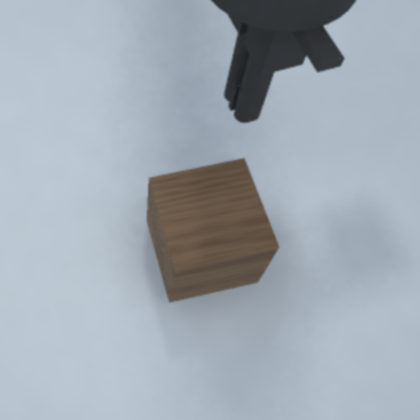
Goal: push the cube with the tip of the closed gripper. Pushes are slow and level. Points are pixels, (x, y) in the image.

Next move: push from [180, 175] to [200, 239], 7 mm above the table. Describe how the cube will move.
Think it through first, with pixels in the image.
In the image, it goes mostly down.
The center of mass is at [205, 232]. Projected to the push's height, it's at [201, 246].
The push's line passes through the center of mass.
Pushing down, through the center of mass, slides it with almost no turn.
Answer: It slides along with almost no turn.
